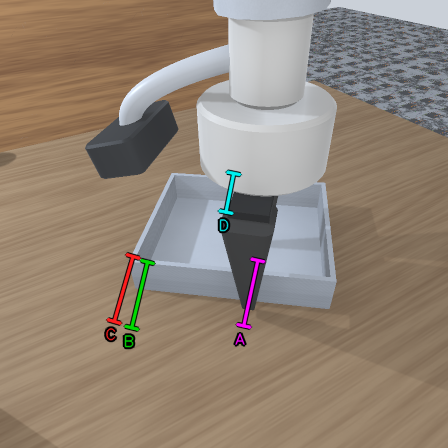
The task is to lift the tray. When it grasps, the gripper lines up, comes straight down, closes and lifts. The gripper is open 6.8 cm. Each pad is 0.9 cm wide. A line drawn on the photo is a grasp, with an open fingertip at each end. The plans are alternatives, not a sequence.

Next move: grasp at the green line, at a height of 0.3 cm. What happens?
A finger hits the tray on the way in.

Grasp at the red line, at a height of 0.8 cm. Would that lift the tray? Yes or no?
No

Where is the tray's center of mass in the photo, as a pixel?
[238, 236]
